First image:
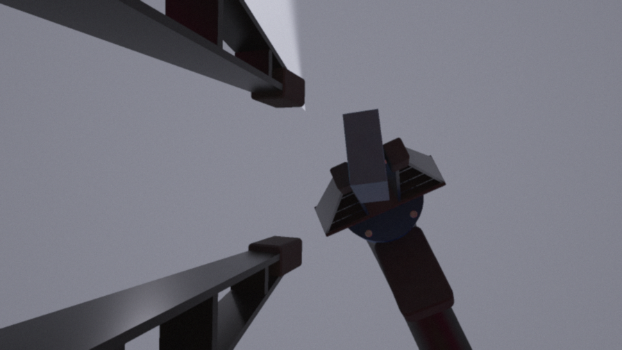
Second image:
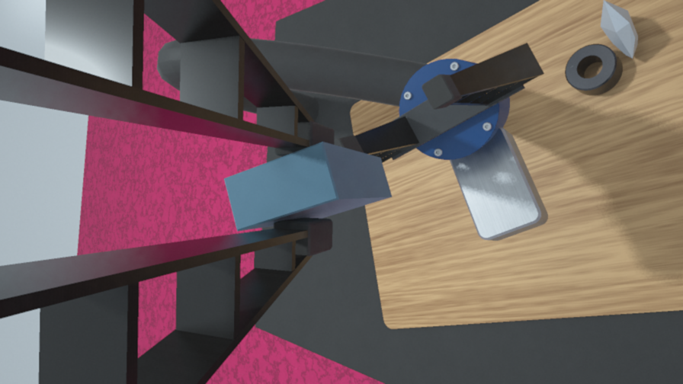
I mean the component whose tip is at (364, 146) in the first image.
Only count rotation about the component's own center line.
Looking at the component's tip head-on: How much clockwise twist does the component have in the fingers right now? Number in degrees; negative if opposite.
18
